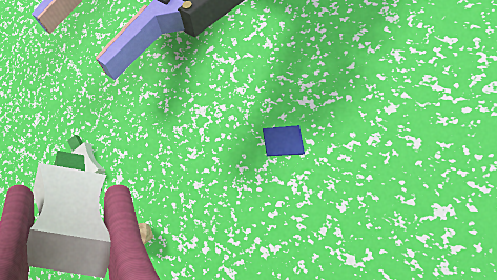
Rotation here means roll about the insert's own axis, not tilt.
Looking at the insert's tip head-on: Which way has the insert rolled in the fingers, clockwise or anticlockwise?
anticlockwise
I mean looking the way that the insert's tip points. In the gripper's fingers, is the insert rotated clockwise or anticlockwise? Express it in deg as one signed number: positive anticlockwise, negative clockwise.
-12
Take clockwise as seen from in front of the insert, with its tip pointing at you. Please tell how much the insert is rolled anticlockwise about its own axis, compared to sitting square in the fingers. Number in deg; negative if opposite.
12
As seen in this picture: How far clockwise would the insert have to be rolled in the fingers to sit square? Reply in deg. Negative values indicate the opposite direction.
-12
